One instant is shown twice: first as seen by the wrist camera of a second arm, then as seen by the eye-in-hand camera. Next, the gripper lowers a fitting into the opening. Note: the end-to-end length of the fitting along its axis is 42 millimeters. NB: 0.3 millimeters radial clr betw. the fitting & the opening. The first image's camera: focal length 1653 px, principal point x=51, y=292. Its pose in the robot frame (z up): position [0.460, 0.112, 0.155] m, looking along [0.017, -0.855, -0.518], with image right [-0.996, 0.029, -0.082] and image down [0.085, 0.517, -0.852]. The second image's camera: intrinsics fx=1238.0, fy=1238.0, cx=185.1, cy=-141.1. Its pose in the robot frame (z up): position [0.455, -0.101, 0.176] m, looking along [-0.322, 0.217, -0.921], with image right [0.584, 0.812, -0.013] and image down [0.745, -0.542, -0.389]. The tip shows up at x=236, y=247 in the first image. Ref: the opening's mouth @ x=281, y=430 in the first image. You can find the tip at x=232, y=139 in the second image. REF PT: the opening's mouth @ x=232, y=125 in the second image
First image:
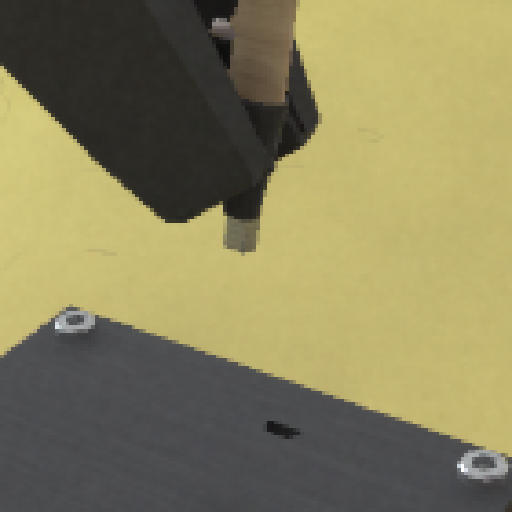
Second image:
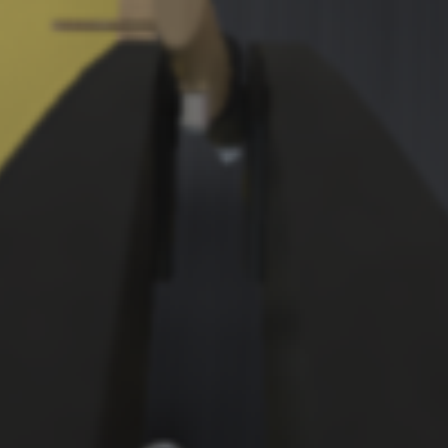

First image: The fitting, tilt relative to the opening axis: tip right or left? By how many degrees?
Left, 7.7°

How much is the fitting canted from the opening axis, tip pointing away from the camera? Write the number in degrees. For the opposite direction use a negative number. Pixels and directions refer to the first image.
-3.7

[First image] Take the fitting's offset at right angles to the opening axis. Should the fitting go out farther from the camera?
No

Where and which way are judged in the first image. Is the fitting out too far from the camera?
Yes

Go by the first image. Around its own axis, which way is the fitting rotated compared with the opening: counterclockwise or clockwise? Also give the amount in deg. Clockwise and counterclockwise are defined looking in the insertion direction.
Counterclockwise, 2.7°
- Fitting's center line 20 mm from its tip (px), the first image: x=253, y=111
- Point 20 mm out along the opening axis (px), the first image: x=279, y=312
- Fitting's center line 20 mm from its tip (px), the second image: x=210, y=83
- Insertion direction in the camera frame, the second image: [0.01, 0.39, 0.92]
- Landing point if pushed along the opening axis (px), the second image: x=227, y=179
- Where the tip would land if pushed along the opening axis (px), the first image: x=241, y=414
